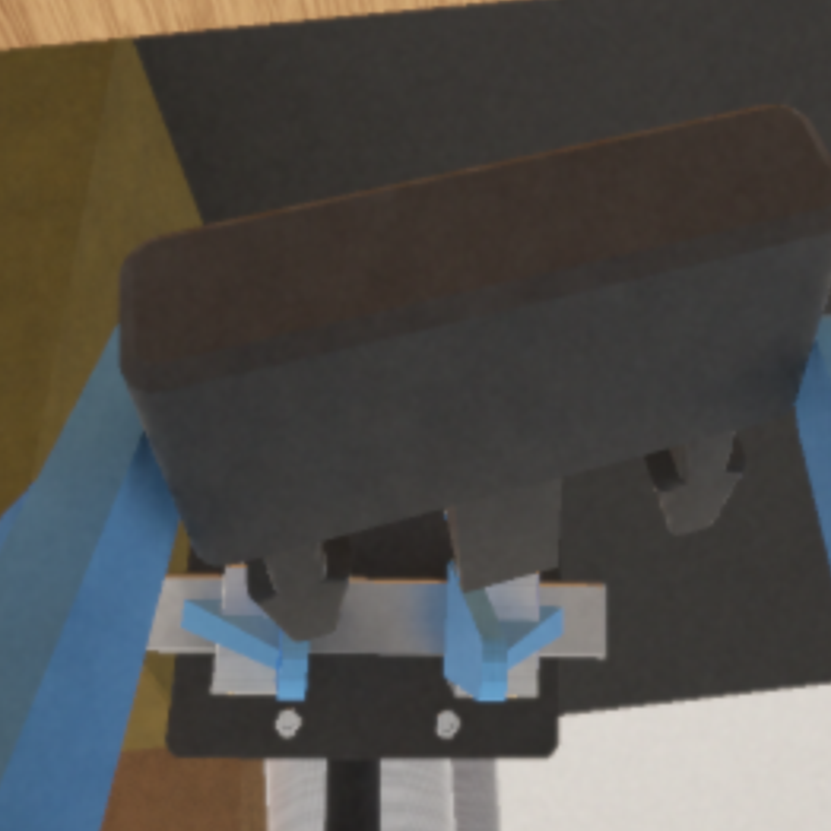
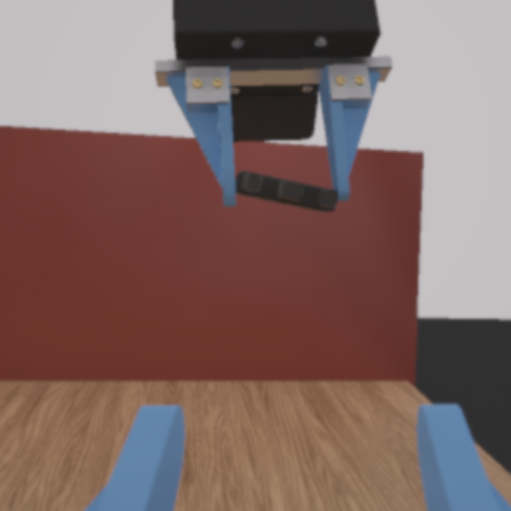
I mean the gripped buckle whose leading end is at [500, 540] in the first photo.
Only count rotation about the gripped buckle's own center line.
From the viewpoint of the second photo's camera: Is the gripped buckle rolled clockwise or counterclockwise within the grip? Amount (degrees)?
clockwise, 14.6 degrees
